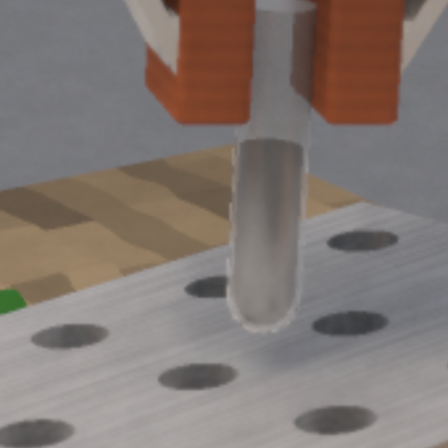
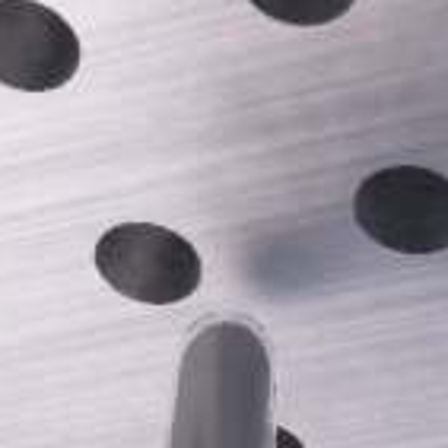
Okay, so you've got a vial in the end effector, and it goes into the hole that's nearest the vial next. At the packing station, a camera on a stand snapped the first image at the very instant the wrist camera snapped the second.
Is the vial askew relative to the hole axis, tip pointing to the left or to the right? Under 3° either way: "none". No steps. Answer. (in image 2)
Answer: Left
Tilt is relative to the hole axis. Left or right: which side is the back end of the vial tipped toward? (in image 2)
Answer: Right
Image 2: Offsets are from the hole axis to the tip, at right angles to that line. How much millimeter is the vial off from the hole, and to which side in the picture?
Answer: 7.9 mm to the right
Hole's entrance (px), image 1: [198, 376]
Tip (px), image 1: [262, 330]
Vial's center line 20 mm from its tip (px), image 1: [270, 166]
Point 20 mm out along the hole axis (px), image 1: [184, 213]
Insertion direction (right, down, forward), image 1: [0.02, 0.94, 0.33]
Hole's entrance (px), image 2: [148, 263]
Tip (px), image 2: [229, 324]
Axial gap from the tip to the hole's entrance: 4.6 mm
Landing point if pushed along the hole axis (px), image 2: [239, 281]
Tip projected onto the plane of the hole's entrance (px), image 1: [265, 367]
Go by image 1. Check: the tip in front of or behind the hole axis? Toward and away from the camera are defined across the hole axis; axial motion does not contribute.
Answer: Behind
